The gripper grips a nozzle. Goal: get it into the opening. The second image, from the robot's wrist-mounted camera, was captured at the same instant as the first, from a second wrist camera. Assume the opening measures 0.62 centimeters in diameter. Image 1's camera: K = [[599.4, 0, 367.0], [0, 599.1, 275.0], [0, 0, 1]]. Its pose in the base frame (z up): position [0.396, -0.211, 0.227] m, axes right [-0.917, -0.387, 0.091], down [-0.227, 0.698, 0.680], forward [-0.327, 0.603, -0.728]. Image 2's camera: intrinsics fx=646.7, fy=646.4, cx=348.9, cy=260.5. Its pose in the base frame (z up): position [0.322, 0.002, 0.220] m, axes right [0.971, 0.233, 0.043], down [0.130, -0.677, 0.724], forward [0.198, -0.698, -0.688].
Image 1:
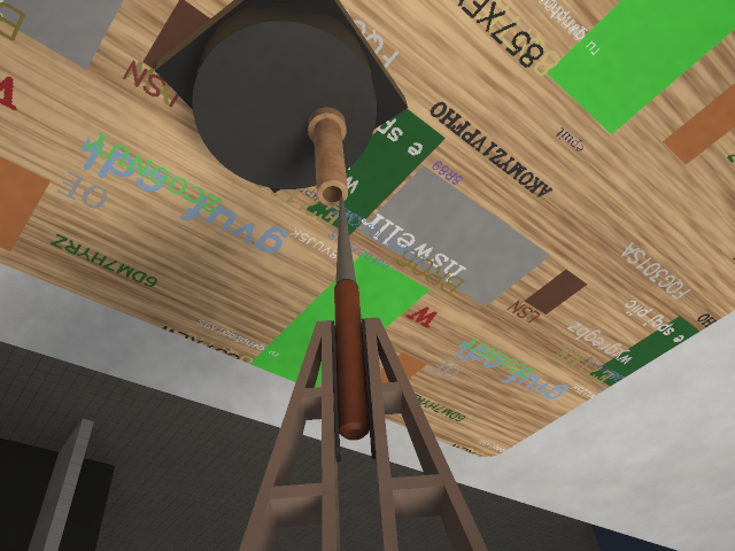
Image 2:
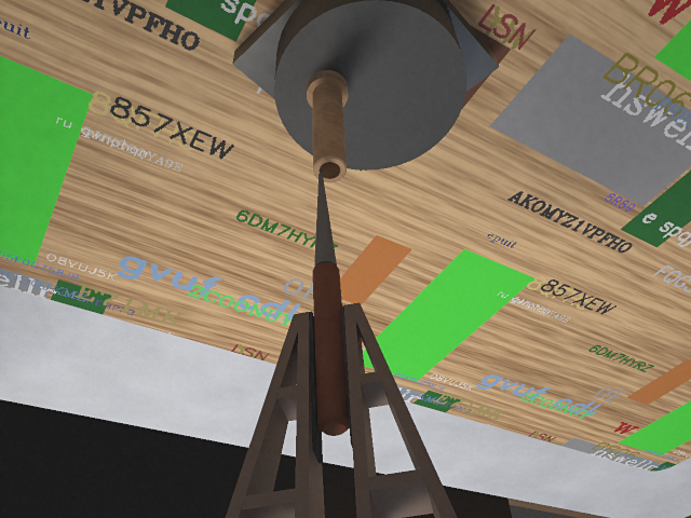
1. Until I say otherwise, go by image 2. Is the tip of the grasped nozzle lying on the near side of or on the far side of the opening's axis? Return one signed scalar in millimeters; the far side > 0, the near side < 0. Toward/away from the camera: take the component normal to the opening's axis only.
0

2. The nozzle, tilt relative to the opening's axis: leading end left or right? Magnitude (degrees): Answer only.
left, 1 deg

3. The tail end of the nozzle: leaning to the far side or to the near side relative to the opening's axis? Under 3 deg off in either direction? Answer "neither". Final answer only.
neither

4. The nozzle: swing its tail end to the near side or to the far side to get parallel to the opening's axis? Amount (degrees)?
far side, 2 deg

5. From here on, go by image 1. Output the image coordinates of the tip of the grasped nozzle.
(341, 198)

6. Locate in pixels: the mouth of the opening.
(332, 194)

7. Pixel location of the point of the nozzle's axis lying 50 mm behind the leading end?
(348, 318)

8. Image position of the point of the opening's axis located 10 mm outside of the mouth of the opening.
(334, 213)

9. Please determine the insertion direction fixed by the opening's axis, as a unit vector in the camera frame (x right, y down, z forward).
[-0.09, -0.68, 0.73]

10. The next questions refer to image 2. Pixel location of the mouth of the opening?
(329, 170)

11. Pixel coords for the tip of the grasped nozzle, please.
(320, 174)

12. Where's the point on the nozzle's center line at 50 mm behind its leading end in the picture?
(327, 304)

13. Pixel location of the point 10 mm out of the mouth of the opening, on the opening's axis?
(330, 193)

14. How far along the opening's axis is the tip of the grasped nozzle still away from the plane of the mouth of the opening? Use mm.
2 mm

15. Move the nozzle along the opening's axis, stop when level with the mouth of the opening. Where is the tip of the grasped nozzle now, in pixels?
(320, 170)

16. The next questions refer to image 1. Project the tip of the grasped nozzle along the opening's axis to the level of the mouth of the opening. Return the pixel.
(341, 195)
